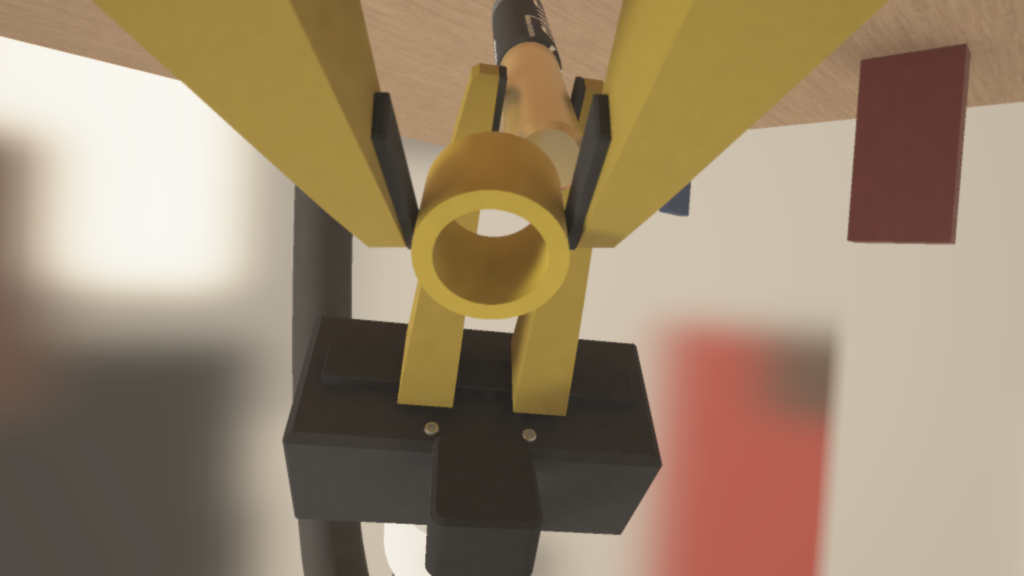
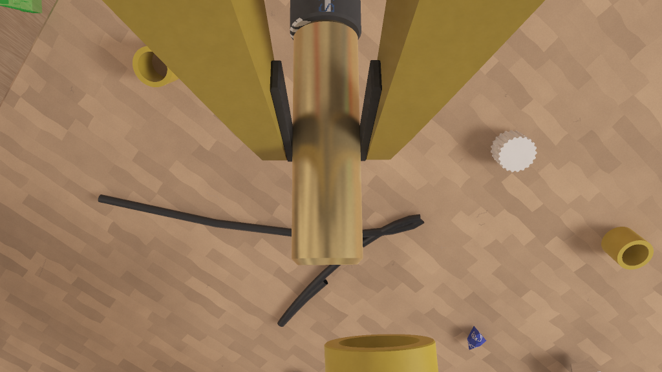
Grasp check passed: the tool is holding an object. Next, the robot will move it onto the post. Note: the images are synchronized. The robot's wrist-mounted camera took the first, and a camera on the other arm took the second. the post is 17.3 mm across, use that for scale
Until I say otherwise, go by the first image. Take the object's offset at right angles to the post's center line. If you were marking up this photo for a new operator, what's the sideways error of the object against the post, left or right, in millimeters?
Left, 11 mm
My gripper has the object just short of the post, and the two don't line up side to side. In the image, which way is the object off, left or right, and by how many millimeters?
Left, 11 mm
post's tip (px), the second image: (327, 264)
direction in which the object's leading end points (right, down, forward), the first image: [0.00, -0.62, 0.79]
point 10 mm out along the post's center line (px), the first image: (551, 183)
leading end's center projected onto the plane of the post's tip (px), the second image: (376, 264)
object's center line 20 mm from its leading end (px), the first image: (490, 256)
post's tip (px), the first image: (547, 161)
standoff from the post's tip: 18 mm
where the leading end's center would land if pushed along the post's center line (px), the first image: (491, 155)
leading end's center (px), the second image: (378, 341)
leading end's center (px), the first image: (493, 194)
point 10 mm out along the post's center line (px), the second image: (327, 307)
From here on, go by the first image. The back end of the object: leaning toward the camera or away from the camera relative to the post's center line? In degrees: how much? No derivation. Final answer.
away, 2 degrees
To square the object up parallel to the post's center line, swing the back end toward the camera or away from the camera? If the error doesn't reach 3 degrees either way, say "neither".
neither
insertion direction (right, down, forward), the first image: [-0.04, -0.59, 0.81]
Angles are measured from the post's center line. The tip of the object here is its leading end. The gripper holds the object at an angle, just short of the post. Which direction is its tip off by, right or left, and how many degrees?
Right, 3 degrees
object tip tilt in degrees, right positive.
3
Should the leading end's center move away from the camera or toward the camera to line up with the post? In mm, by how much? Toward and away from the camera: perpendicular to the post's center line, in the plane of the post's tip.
away, 3 mm
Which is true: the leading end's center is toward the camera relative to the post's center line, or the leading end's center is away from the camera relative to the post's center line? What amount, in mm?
toward, 3 mm
